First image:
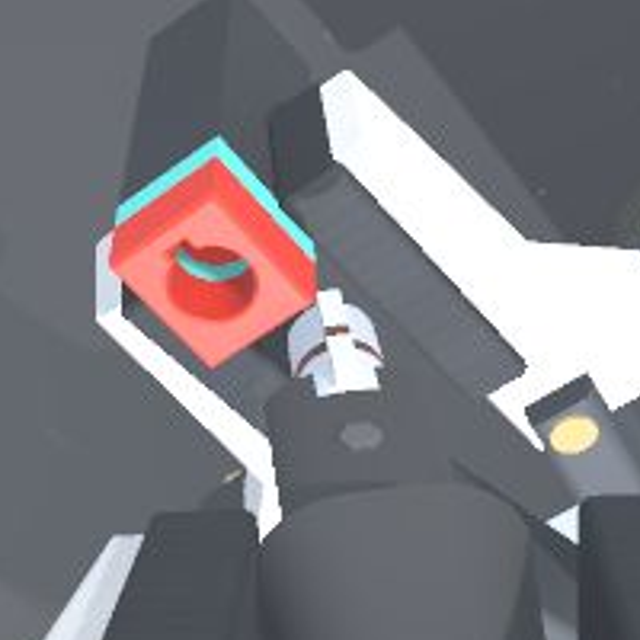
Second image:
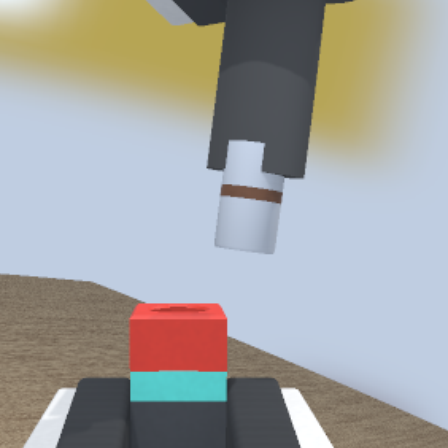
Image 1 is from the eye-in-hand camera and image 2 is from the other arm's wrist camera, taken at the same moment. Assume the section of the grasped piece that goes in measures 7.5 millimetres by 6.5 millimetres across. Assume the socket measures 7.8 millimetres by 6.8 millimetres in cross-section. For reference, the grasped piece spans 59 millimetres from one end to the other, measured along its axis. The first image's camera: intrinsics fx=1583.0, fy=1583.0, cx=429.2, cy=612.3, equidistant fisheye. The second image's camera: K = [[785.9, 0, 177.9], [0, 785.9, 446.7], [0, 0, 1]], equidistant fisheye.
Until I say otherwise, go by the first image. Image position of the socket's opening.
[212, 285]
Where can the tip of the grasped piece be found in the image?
[331, 338]
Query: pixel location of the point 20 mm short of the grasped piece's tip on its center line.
[369, 499]
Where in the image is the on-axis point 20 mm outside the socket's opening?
[201, 448]
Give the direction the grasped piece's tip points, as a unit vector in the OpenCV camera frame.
[-0.17, -0.65, 0.75]
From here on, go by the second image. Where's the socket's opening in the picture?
[178, 308]
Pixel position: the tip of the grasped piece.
[244, 250]
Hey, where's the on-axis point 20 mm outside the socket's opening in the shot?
[178, 133]
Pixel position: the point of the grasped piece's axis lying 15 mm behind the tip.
[261, 111]
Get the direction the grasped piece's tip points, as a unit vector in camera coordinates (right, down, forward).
[-0.12, 0.95, 0.29]
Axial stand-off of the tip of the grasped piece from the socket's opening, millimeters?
7.0 mm
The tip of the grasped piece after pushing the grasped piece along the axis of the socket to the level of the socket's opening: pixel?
[243, 315]
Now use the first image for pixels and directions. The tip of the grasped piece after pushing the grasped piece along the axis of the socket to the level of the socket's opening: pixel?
[329, 287]
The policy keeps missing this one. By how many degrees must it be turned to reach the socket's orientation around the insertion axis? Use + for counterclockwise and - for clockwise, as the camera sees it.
33°
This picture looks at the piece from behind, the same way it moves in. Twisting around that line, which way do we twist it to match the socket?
Counterclockwise.
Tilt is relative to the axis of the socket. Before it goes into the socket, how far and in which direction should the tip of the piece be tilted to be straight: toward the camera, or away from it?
4° toward the camera
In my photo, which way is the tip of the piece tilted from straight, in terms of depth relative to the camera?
Away from the camera
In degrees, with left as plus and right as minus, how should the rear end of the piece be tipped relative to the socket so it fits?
+5°
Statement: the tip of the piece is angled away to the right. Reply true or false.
false
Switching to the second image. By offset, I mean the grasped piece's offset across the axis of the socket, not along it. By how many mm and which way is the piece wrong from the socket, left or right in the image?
7.2 mm right
